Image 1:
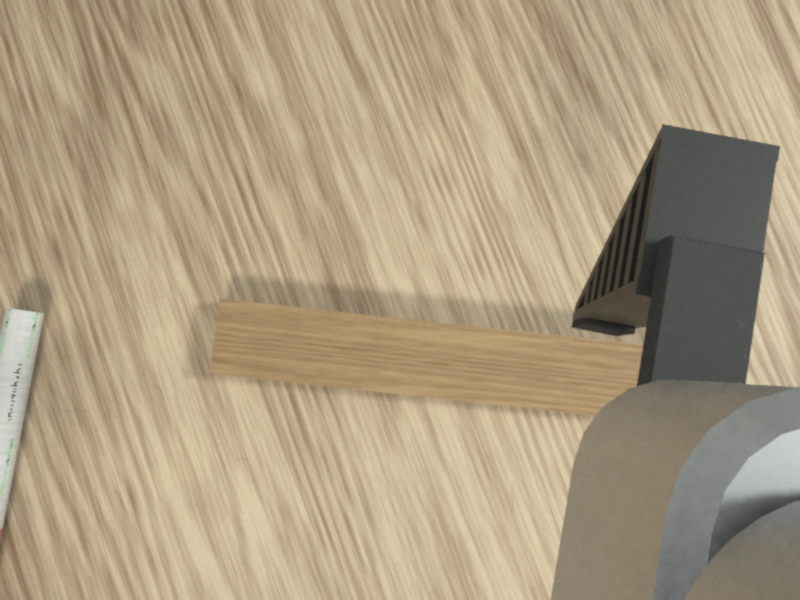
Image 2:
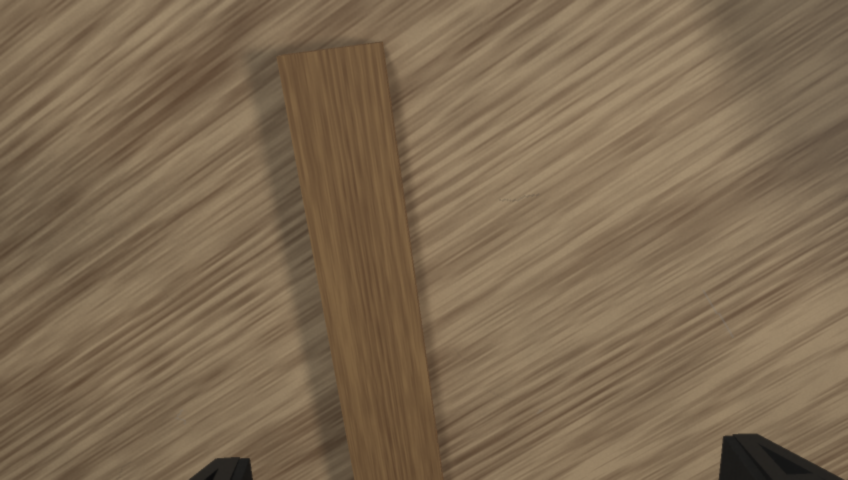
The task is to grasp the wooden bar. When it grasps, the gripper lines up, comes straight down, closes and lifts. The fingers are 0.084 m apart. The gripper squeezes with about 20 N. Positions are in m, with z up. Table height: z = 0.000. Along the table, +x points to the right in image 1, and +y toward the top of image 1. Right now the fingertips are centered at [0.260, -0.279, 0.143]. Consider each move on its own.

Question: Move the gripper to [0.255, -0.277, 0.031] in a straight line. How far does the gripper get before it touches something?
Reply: All the way

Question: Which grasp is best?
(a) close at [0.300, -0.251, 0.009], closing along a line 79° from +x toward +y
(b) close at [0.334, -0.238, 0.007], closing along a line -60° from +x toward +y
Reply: (a)

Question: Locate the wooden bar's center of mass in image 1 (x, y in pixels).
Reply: [437, 360]

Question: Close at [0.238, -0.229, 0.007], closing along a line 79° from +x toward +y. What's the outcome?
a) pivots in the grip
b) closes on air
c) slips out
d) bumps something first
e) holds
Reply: e

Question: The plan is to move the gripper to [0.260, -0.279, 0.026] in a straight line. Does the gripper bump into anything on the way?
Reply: No.

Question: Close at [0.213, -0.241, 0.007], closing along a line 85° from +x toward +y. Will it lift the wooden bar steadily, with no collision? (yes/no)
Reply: yes

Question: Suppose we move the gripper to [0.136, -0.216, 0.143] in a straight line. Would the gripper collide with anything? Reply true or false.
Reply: false

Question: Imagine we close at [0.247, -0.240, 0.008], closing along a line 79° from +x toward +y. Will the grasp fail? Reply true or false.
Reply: false

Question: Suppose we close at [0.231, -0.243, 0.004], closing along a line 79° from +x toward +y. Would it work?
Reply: Yes.
